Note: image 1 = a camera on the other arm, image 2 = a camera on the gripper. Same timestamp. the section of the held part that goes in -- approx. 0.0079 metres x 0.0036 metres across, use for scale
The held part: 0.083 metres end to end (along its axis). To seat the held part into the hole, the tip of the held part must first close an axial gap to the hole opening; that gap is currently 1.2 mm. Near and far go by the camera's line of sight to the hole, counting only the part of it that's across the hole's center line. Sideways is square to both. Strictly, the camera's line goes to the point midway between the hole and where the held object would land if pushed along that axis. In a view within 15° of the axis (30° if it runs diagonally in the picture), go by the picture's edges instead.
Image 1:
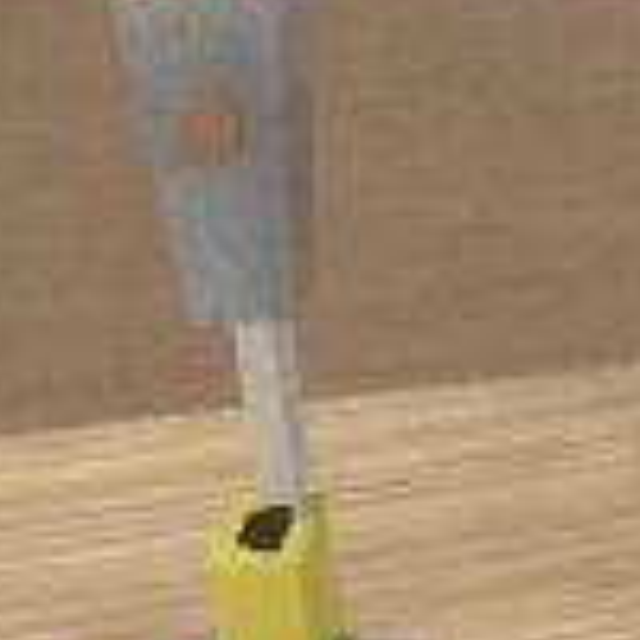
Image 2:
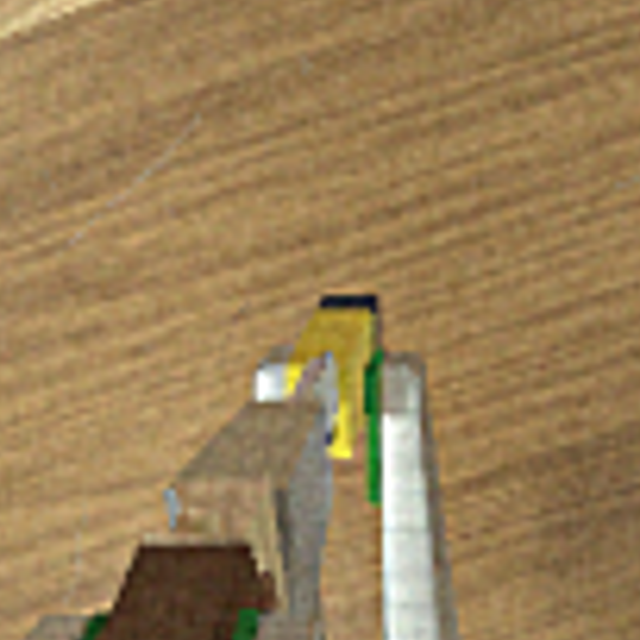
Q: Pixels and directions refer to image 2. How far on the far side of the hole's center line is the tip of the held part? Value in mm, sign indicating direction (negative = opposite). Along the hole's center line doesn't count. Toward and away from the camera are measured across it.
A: -5
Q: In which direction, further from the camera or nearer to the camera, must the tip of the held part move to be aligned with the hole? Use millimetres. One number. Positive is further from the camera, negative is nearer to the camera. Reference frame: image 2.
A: +5
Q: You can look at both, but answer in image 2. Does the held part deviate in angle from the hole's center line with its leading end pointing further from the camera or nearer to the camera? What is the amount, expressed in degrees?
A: 0 deg
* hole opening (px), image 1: [265, 527]
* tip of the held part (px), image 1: [286, 486]
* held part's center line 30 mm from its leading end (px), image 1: [235, 138]
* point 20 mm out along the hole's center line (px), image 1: [227, 298]
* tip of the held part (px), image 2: [322, 381]
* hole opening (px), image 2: [317, 411]
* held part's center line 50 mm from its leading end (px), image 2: [220, 601]
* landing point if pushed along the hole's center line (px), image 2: [324, 377]
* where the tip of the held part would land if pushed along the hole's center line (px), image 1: [288, 499]
